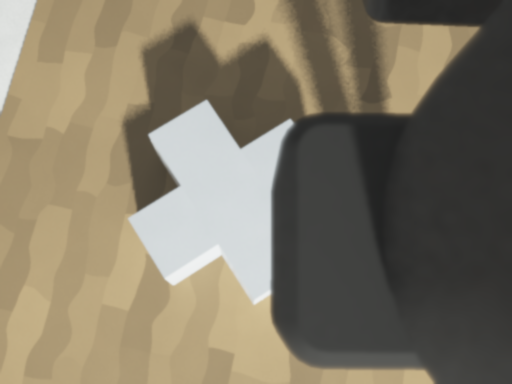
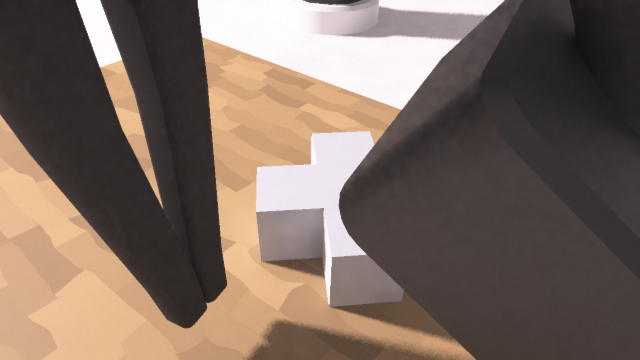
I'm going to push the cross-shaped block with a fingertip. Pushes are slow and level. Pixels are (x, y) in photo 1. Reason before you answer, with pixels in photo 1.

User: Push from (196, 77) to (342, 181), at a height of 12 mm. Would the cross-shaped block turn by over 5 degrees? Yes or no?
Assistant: Center of mass: (230, 203)
Looking along the push, its line passes 34 mm left of the center of mass.
Pushing on the left turns it clockwise.
Answer: Yes
